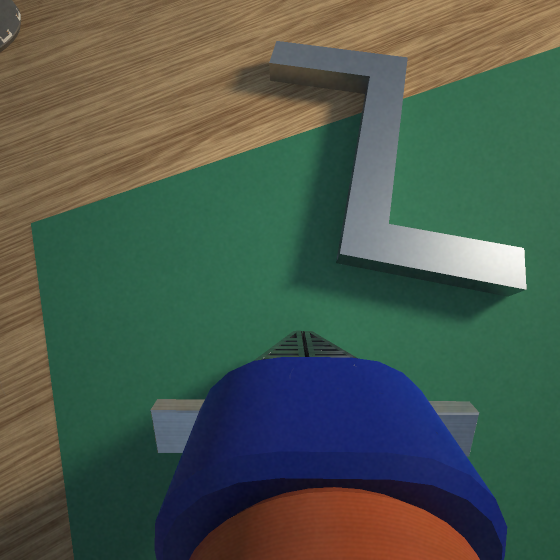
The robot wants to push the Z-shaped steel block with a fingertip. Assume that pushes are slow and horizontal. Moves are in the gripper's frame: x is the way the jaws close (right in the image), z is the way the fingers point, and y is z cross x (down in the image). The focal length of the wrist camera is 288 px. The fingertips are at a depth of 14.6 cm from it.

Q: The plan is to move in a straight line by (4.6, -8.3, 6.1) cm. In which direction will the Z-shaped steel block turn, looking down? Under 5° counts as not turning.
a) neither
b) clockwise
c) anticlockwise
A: a
